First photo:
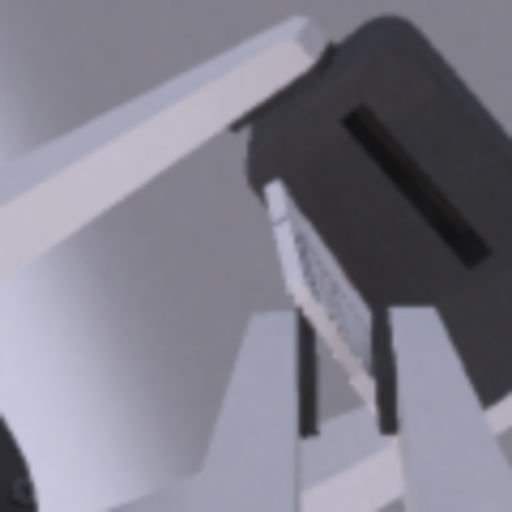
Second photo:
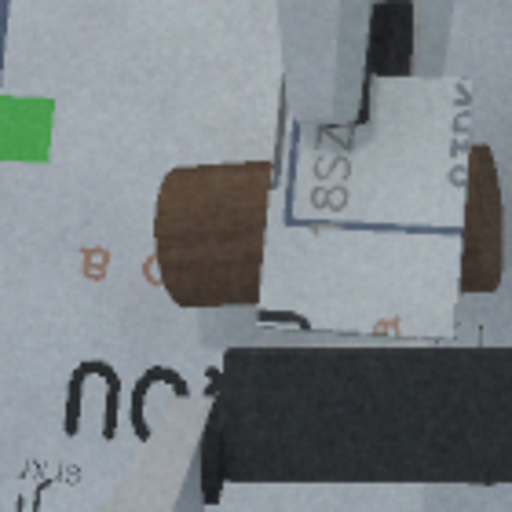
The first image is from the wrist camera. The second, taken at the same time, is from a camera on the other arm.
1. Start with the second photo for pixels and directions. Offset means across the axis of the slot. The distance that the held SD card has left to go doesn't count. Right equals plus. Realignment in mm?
1.3 mm
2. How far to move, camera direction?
14.6 mm away from the camera.
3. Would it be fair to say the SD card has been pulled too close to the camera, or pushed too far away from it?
pulled
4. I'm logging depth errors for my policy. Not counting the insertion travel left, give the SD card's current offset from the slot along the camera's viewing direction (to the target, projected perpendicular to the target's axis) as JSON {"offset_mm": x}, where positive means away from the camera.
{"offset_mm": -14.6}
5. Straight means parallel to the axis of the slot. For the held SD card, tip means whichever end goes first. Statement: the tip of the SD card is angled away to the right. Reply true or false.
false
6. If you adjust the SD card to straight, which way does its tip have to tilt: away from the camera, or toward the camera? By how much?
Away from the camera, 5 degrees
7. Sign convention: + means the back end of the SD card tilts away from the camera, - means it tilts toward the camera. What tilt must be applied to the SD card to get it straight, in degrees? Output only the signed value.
-5
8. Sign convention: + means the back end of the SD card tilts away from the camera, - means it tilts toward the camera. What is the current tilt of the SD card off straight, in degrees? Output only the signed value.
+5
